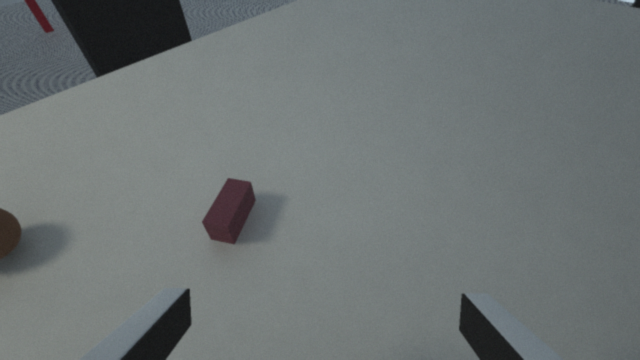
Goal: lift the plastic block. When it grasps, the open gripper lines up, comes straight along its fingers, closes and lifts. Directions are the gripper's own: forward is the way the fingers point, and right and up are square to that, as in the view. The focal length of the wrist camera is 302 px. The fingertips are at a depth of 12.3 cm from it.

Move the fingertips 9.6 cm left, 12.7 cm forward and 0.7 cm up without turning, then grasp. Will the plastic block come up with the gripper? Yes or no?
Yes

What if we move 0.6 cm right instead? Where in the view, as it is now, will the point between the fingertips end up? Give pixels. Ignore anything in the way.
(339, 309)

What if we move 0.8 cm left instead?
(304, 308)
